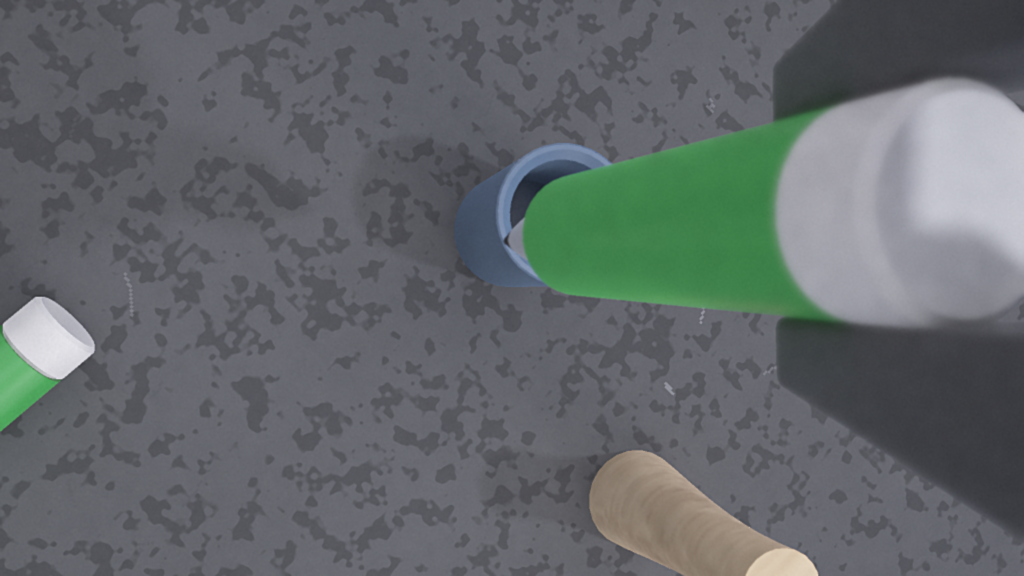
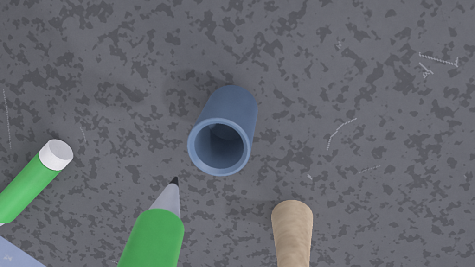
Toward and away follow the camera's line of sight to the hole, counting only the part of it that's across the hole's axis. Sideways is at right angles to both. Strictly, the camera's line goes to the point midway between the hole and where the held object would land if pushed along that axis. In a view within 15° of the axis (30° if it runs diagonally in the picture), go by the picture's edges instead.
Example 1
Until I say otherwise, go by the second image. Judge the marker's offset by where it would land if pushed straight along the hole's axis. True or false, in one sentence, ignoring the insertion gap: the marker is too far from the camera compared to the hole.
True, it is too far from the camera.
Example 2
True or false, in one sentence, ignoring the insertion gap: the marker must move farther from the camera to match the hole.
False, it must not move farther from the camera.
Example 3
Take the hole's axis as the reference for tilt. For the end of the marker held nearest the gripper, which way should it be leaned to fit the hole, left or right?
left
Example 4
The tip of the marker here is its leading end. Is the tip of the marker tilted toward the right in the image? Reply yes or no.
no
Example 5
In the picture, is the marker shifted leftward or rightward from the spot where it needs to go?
It's shifted leftward.
